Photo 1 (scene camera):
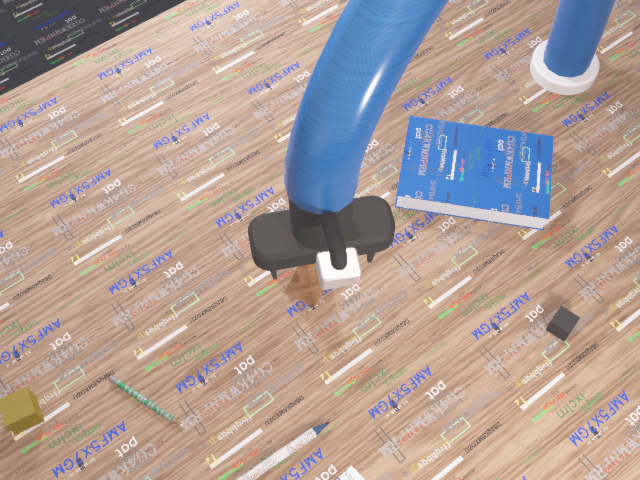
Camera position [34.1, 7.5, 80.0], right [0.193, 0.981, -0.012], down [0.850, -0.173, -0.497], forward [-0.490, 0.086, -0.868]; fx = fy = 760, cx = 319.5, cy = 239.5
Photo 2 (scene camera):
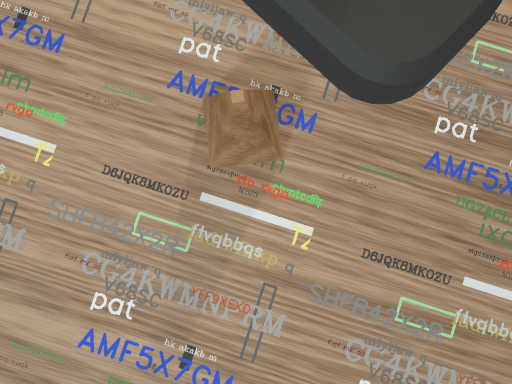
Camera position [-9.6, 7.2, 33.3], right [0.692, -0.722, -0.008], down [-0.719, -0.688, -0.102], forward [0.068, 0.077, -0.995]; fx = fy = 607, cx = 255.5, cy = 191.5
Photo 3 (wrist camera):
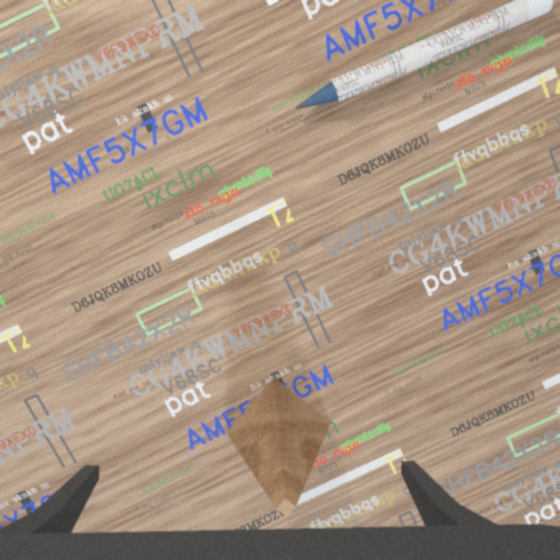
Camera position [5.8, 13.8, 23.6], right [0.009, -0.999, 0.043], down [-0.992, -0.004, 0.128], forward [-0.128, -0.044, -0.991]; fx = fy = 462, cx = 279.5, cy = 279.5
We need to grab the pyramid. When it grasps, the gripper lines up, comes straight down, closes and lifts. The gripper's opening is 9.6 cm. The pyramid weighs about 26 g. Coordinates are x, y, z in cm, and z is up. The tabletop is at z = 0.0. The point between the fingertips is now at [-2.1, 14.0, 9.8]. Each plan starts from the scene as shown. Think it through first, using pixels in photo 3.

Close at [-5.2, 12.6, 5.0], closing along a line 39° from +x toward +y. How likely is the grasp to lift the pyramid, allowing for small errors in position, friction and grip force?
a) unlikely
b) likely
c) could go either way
Open fingertips: [215, 394] and [352, 555]
Their height above the table: 5.0 cm
Way in: clear.
The fingers overlap it by 2.0 cm from their tips.
Width at the pads: 1.6 cm
Once gripped, the pads press on it about 20° from head-on.
Weight: about 26 g
Center of mass: [280, 445], 0.2 cm horizontally from the middle of where it's gripped
The pads can hold that.
Answer: b

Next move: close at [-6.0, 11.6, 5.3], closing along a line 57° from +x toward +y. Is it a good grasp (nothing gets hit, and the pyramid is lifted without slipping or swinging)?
Open fingertips: [214, 442] and [400, 553]
Their height above the table: 5.3 cm
Way in: clear.
The fingers overlap it by 1.7 cm from their tips.
Width at the pads: 1.3 cm
Once gripped, the pads press on it about 15° from head-on.
Weight: about 26 g
Center of mass: [280, 445], 0.0 cm horizontally from the middle of where it's gripped
The pads can hold that.
Answer: Yes.

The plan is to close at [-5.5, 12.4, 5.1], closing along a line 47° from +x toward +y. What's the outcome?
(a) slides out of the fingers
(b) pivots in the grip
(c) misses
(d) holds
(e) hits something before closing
Open fingertips: [208, 414] and [371, 553]
Their height above the table: 5.1 cm
Way in: clear.
The fingers overlap it by 1.9 cm from their tips.
Width at the pads: 1.4 cm
Once gripped, the pads press on it about 15° from head-on.
Weight: about 26 g
Center of mass: [280, 445], 0.1 cm horizontally from the middle of where it's gripped
The pads can hold that.
Answer: d

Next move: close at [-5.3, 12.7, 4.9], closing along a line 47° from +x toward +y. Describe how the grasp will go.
Open fingertips: [201, 407] and [363, 545]
Their height above the table: 4.9 cm
Way in: clear.
The fingers overlap it by 2.1 cm from their tips.
Width at the pads: 1.5 cm
Once gripped, the pads press on it about 15° from head-on.
Weight: about 26 g
Center of mass: [280, 445], 0.0 cm horizontally from the middle of where it's gripped
The pads can hold that.
Answer: It's held firmly, and lifts cleanly.
